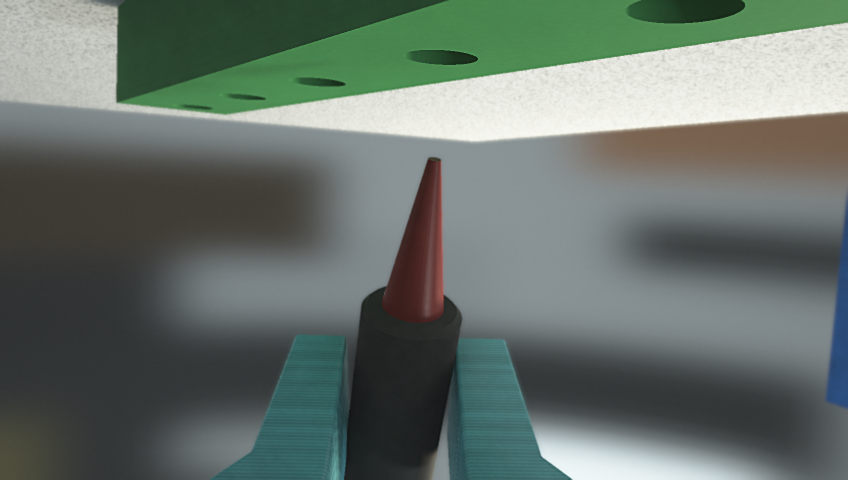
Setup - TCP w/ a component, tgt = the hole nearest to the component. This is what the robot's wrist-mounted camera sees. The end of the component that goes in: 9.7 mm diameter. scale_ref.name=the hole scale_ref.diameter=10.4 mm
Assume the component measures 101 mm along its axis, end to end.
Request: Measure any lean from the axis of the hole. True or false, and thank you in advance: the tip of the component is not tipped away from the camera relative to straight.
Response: True
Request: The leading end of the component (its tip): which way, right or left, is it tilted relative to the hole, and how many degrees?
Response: Right, 5°
